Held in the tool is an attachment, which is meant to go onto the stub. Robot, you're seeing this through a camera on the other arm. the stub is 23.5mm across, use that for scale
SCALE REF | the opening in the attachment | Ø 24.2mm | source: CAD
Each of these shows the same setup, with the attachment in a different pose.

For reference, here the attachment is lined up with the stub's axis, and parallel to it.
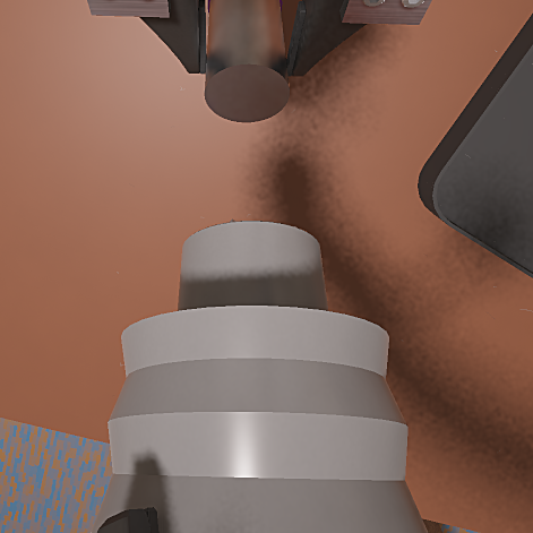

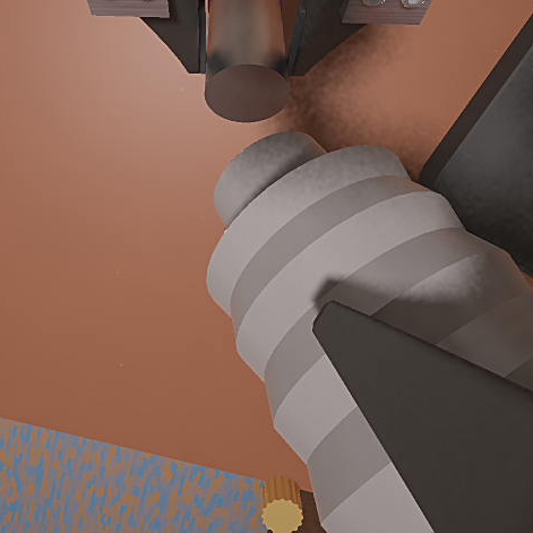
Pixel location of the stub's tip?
(246,95)
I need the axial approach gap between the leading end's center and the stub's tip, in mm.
26.4 mm

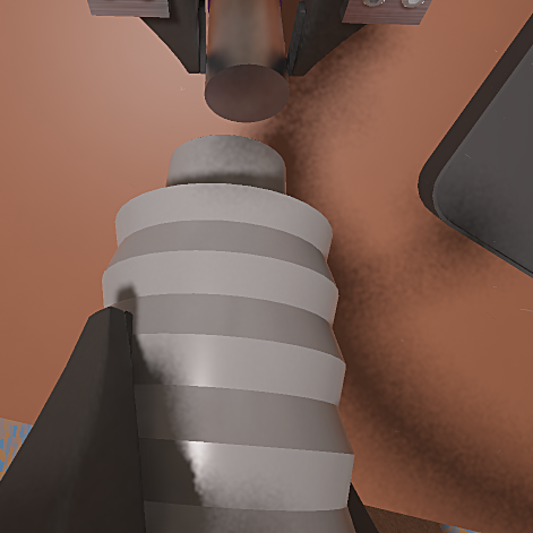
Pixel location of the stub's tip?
(246,95)
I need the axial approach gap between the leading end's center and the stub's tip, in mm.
21.9 mm

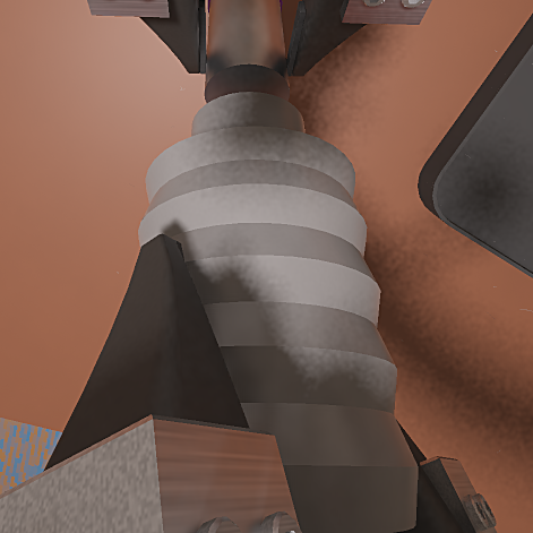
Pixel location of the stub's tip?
(246,95)
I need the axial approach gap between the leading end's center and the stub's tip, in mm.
12.0 mm

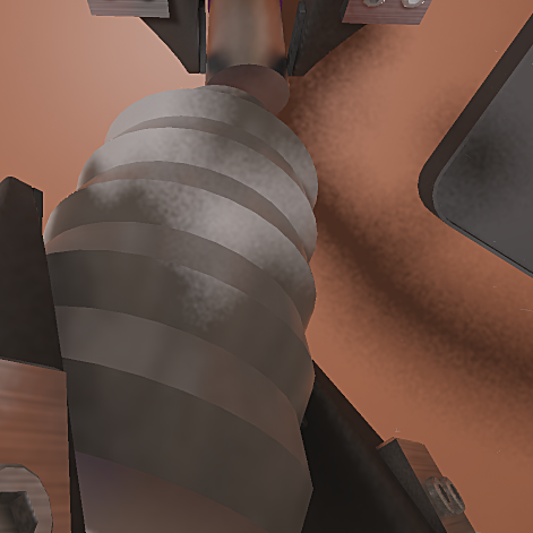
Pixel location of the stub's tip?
(246,95)
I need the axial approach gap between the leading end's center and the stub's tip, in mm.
14.3 mm
